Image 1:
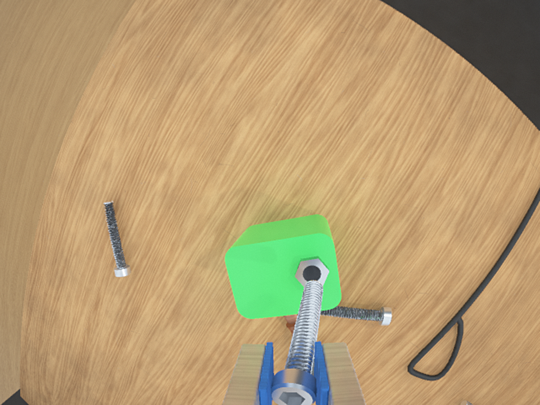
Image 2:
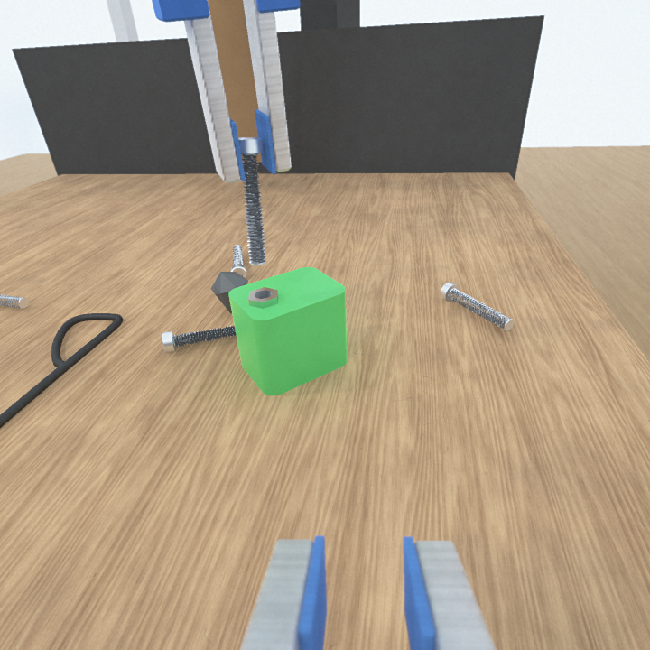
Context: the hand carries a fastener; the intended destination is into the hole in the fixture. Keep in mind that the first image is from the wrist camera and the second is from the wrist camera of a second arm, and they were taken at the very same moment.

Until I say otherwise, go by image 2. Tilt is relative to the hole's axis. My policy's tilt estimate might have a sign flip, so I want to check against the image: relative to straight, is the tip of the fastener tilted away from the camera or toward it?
The tip is tilted toward the camera.
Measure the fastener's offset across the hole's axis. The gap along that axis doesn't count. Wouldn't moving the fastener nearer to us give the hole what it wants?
No
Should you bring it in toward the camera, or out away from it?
Out away from it
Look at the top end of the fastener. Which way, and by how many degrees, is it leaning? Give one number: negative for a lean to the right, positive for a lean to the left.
-3°
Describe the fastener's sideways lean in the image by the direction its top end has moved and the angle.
Right, 3°
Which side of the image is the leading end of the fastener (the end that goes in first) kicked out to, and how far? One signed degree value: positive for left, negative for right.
3°
